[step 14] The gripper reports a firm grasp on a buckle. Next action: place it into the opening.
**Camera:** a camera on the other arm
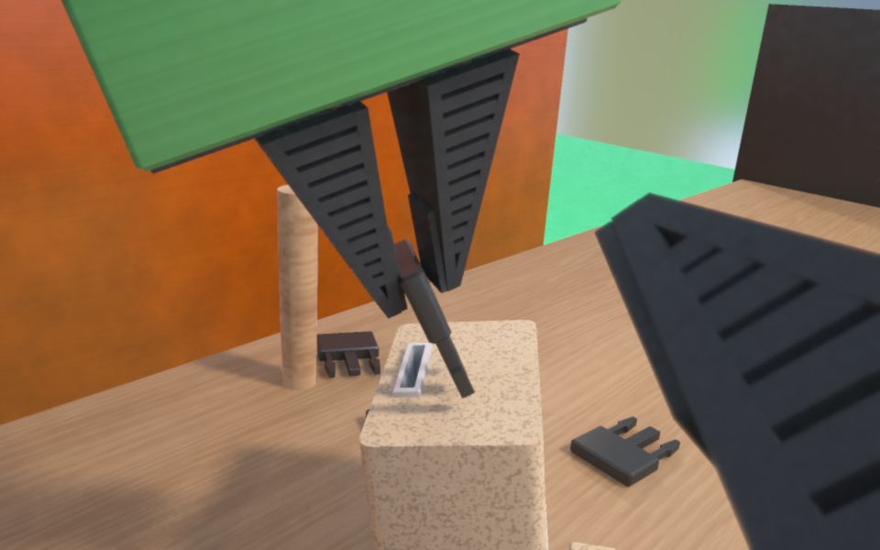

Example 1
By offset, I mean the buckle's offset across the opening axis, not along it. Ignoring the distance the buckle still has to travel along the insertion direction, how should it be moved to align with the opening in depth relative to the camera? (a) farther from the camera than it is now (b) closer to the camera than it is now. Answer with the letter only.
a
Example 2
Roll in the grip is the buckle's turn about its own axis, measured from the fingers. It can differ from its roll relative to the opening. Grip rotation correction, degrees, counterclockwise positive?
+16°
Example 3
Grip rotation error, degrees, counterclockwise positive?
-16°
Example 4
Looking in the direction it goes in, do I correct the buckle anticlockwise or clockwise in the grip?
anticlockwise
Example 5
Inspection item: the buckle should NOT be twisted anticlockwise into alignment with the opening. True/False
True
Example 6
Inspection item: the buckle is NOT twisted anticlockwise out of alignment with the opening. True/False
False
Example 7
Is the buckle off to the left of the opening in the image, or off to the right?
It's off to the right.
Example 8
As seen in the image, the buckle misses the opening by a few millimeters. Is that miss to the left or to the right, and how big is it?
To the right, 15.9 mm
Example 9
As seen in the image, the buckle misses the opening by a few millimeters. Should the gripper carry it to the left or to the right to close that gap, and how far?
To the left, 15.9 mm
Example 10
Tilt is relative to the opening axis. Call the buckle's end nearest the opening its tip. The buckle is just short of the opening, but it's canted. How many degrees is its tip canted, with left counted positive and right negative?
-19°
